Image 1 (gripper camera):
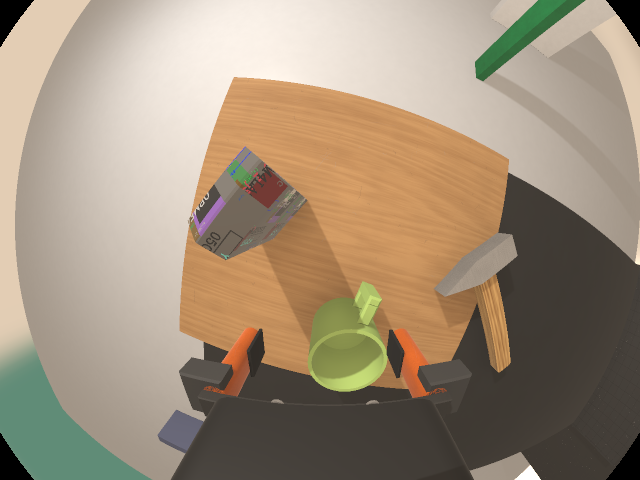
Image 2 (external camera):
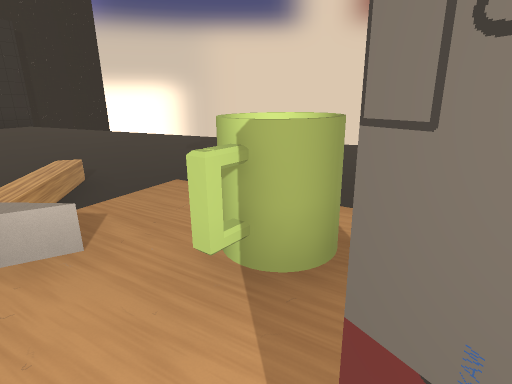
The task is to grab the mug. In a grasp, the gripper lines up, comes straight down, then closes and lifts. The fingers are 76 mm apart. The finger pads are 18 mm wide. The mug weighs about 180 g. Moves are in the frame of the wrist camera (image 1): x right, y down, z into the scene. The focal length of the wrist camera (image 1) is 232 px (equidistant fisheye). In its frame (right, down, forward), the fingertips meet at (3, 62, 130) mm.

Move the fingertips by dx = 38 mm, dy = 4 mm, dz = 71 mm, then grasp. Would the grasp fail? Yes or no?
No

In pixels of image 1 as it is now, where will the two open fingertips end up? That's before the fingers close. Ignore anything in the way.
(323, 313) and (404, 310)

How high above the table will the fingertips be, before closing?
58 mm
